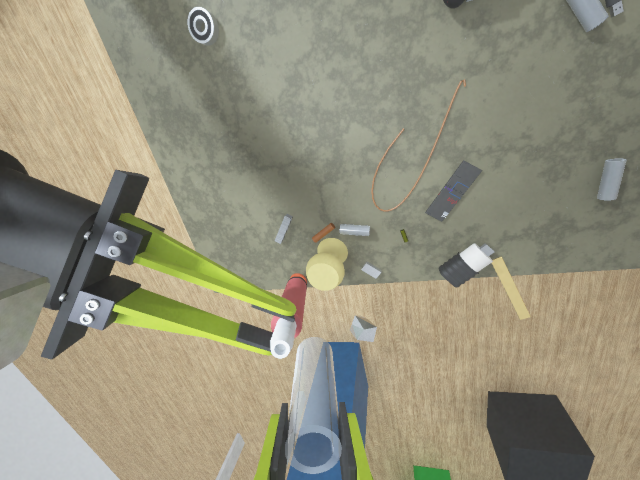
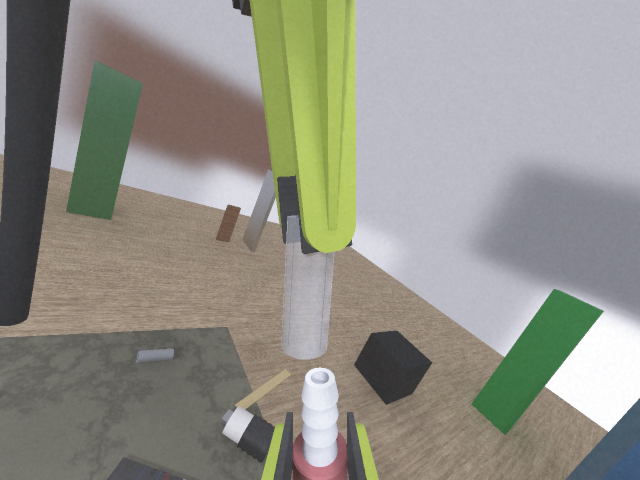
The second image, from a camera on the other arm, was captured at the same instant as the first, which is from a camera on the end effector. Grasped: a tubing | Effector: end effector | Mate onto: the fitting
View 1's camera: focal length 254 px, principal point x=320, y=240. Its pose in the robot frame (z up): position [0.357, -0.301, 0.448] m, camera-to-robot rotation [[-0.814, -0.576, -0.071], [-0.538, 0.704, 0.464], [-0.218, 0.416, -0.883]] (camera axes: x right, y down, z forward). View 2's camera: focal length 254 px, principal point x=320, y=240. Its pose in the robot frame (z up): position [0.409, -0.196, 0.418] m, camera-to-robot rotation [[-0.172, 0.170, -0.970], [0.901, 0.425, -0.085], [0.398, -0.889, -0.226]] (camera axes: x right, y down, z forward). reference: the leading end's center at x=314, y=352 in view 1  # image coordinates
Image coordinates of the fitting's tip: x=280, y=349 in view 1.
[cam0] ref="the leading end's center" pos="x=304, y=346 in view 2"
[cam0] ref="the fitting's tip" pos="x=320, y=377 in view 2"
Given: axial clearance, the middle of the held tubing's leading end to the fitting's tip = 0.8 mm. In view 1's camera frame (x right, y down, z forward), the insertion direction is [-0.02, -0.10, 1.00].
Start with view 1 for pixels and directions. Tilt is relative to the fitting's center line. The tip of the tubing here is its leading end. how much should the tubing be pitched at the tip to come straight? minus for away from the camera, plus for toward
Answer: -4.1°

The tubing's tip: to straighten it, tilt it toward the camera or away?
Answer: Away, by 4.1°.
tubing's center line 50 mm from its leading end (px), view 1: x=313, y=439
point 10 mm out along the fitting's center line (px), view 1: x=277, y=359
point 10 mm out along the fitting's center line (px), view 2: x=320, y=351
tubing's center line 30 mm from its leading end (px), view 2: x=308, y=277
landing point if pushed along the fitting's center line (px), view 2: x=304, y=347
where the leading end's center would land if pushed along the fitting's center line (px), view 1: x=314, y=352

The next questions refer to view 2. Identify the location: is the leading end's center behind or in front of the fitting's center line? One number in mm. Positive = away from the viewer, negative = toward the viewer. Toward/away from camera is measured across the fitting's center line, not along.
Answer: 17.9
